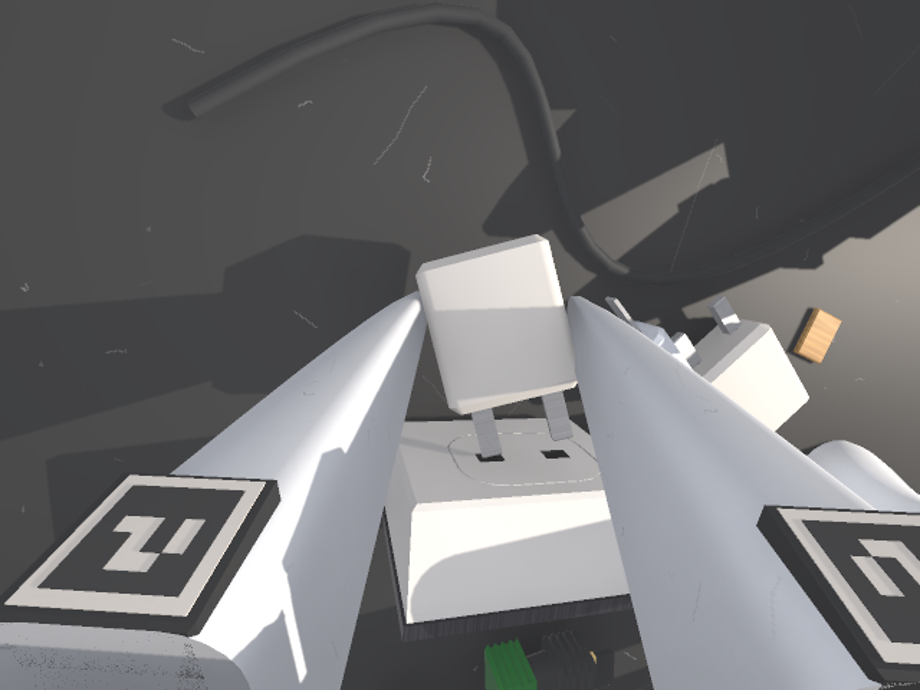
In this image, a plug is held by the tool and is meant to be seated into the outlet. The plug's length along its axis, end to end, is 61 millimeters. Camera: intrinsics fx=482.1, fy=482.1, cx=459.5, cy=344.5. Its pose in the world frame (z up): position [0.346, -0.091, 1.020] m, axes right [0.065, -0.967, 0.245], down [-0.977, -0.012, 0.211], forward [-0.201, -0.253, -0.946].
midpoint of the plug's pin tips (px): (527, 446)
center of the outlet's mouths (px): (523, 455)
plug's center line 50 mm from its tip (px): (488, 288)
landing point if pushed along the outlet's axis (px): (526, 460)
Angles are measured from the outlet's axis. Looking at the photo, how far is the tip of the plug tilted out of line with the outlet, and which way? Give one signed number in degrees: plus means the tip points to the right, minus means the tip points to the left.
19°
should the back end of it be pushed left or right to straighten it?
right
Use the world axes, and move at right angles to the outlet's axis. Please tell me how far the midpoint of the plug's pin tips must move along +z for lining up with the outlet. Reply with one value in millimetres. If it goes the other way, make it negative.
-3.4
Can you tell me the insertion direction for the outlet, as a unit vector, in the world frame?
[-1.00, 0.00, 0.00]
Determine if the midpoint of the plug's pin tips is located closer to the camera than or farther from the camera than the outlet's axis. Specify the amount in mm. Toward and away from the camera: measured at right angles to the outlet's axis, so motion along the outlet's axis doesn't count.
closer, 3.2 mm
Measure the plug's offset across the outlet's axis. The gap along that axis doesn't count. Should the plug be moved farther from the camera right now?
Yes
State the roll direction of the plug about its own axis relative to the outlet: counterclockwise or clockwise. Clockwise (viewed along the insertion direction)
clockwise
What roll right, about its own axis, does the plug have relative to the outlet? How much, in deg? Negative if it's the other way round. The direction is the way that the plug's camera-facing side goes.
-16
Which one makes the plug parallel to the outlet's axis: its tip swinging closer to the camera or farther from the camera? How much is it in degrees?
farther, 7°
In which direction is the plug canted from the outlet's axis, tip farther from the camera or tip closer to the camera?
closer
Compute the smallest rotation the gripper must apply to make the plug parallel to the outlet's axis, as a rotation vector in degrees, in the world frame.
[0, -14, -15]
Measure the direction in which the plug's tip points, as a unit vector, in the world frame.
[-0.94, -0.25, 0.24]
